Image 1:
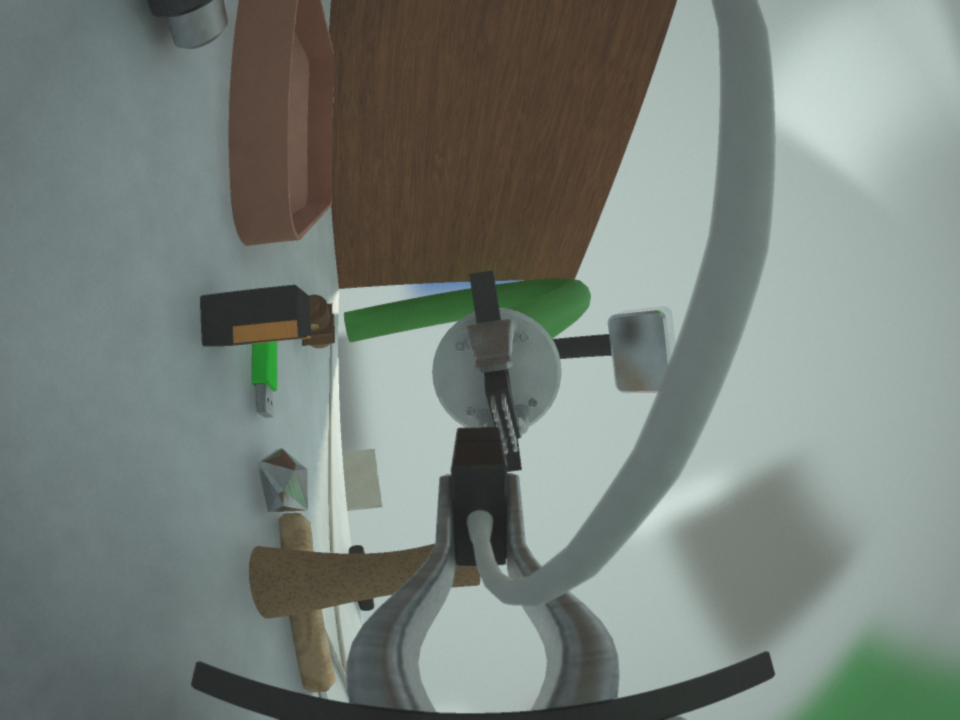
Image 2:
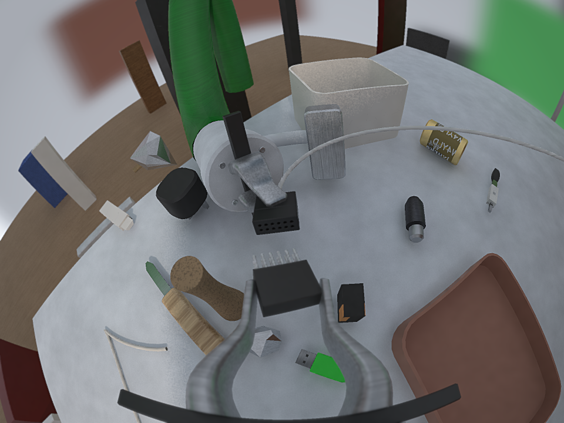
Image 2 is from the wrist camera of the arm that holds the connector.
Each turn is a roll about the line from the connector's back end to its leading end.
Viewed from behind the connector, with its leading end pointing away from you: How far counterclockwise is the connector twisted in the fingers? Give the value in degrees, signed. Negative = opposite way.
-5.1
